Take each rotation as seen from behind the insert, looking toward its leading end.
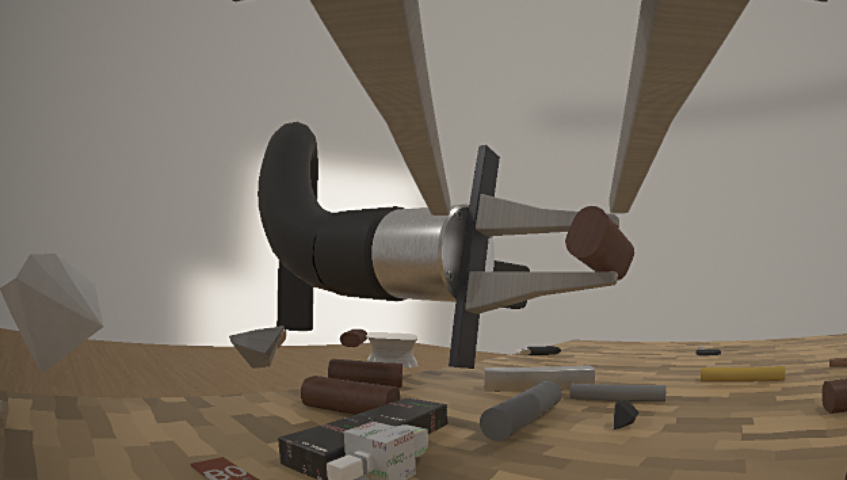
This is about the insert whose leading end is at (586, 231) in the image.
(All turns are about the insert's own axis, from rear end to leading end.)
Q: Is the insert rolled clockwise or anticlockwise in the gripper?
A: Anticlockwise
